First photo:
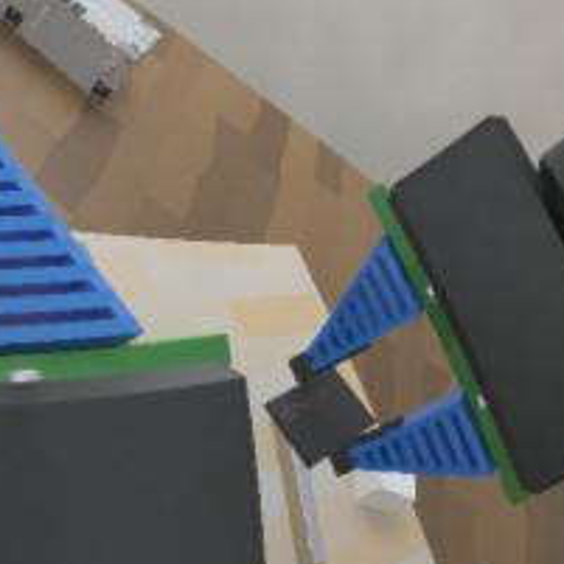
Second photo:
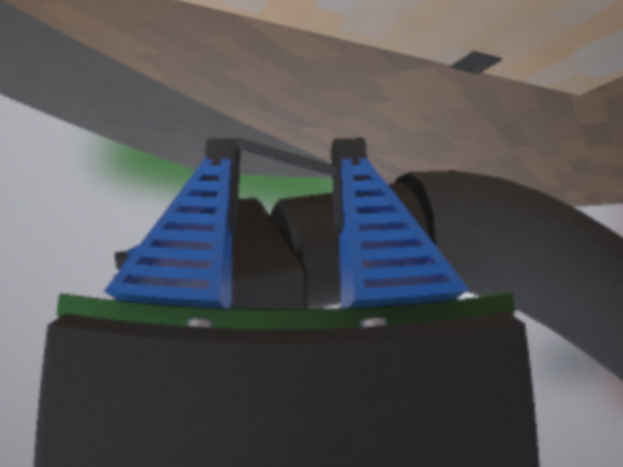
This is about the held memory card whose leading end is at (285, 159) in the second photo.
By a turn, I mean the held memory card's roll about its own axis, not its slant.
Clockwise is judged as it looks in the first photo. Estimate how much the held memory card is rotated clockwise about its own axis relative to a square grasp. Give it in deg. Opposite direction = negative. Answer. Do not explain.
-16
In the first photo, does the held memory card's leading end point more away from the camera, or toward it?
Toward
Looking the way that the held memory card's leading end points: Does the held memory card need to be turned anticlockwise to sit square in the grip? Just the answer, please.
Yes
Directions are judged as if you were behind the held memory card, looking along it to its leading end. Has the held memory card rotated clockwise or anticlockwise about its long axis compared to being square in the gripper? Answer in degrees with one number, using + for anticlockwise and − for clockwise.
-16
